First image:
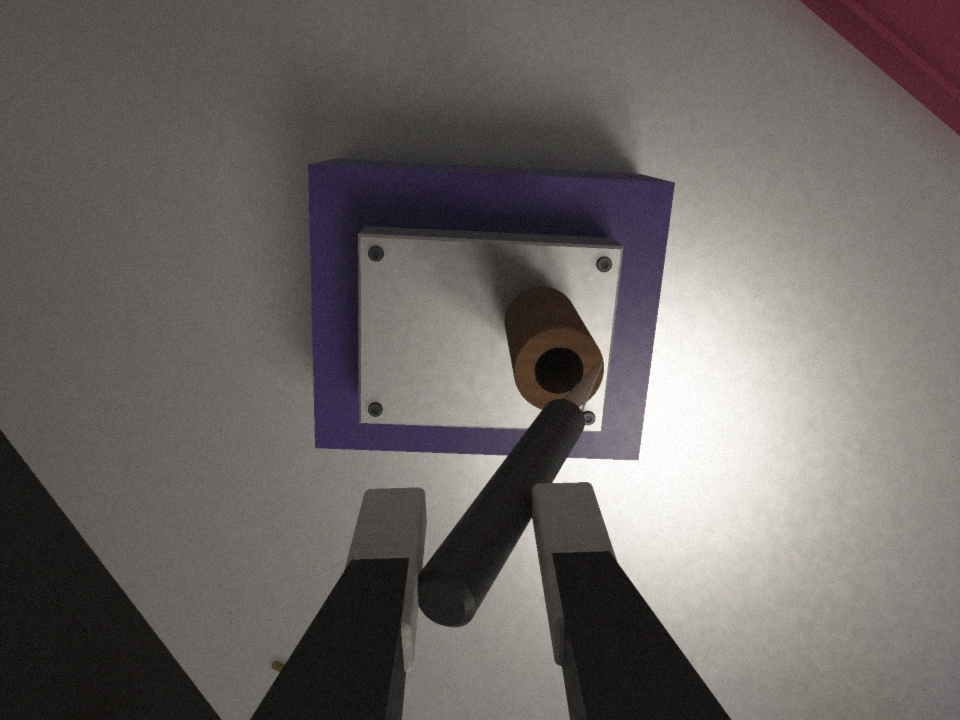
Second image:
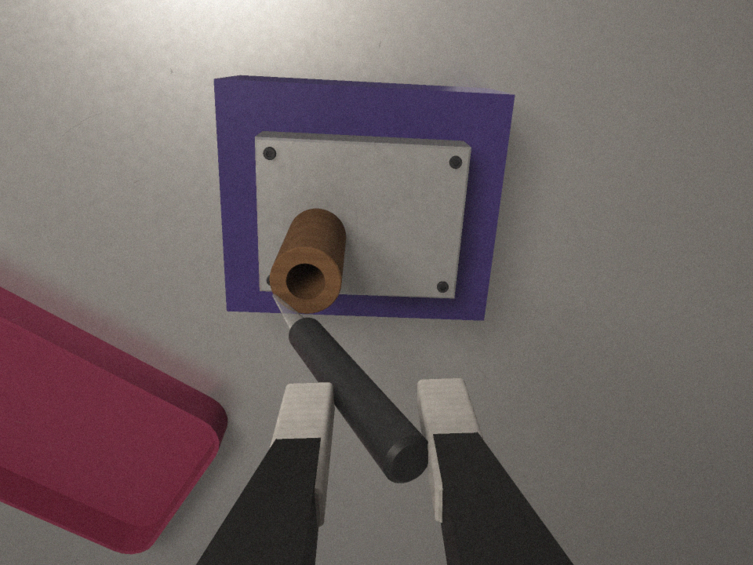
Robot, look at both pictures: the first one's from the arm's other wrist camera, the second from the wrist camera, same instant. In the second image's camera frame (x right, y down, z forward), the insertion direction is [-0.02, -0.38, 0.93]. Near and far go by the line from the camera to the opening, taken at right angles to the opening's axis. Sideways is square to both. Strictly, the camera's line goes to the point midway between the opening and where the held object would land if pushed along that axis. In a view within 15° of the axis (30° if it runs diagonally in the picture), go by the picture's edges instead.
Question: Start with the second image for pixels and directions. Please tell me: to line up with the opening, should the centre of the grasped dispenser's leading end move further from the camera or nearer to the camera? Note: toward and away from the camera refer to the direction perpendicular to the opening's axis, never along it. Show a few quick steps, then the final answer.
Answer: The second image: tip at [274, 295], opening at [305, 281]
The first image: tip at [599, 364], opening at [559, 370]
Let g be the gap along the axis, d the offset away from the second image's camera, and s the offset to the right in the second image
s ≈ -7.7 mm
In the second image it looks 6.5 mm out along the axis: 0.39 g + 0.92 d + 0.05 s = 6.5
In the first image it looks 2.0 mm out along the axis: 0.34 g - 0.71 d - 0.61 s = 2.0
Solving: g = 4.1 mm, d = 5.8 mm
So: Nearer

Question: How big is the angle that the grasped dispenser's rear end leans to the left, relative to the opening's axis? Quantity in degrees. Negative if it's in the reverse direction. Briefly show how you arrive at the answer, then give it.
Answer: Tip at [274, 295]
50 mm back along its center line: [329, 363]
If it were straight, that would be at [240, 385]
The difference has a component of 78.1 px to the right
At about 4.48 px/mm, that's 78.1 / 4.48 = 17.4 mm
Its rear end leans asin(17.4 / 50) = 20° that way, so its tip points to the left
So: -20

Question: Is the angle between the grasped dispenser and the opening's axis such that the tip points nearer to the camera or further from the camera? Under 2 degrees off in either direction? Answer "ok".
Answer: Further

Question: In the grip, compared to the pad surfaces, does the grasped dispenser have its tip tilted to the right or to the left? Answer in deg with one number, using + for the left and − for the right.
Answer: +23

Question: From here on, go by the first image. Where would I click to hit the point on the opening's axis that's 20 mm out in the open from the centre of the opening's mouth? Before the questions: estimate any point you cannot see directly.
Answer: [570, 400]

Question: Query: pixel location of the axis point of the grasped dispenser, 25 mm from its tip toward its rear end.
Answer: [572, 405]

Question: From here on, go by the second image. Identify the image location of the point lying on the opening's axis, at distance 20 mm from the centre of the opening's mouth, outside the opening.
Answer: [298, 308]

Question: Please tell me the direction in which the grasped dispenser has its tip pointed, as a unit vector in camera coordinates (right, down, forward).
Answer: [-0.41, -0.29, 0.87]

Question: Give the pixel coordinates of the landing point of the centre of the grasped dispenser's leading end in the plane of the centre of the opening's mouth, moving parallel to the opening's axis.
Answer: [276, 290]

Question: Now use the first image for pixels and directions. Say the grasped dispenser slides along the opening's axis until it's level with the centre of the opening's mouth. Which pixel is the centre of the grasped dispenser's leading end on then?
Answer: [597, 359]
